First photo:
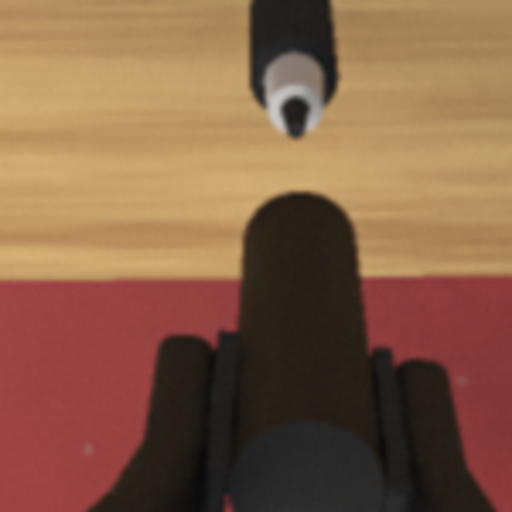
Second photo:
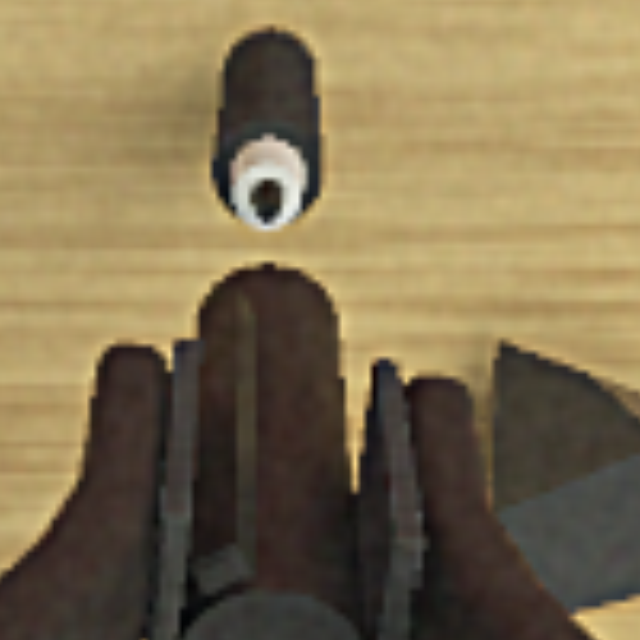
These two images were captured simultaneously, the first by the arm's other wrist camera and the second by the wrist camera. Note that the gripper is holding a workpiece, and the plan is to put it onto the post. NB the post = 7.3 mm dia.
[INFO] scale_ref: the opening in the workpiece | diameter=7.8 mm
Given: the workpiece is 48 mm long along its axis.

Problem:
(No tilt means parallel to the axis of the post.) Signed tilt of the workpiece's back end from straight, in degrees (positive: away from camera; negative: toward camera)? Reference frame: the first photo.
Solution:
-7°
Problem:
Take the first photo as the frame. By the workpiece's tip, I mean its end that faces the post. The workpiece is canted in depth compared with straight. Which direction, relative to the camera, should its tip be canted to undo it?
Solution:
Toward the camera
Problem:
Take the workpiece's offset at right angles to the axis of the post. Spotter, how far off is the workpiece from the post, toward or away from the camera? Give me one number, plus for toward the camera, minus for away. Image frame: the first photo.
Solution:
+1.5 mm
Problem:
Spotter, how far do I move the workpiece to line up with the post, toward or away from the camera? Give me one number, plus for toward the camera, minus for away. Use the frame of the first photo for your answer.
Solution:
-1.5 mm
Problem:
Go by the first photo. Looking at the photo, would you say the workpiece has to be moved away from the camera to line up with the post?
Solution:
Yes
